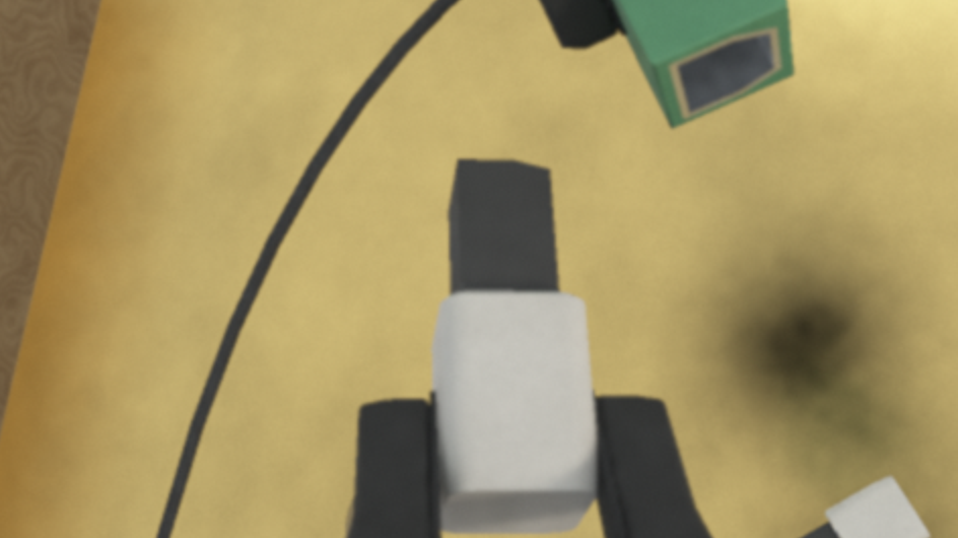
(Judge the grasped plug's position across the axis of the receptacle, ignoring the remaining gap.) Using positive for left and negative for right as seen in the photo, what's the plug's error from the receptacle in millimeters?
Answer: +31.3 mm

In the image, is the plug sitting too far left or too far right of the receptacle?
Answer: Left

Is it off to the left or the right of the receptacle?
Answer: left

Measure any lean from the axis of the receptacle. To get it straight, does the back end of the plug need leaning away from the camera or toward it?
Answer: Away from the camera

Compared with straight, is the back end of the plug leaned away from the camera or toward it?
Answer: Toward the camera

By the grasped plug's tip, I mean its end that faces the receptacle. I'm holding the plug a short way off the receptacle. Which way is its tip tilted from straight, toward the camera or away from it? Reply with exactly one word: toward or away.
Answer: away

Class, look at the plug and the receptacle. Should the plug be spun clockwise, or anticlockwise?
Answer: anticlockwise

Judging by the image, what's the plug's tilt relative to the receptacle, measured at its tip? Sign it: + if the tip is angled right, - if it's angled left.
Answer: 16°
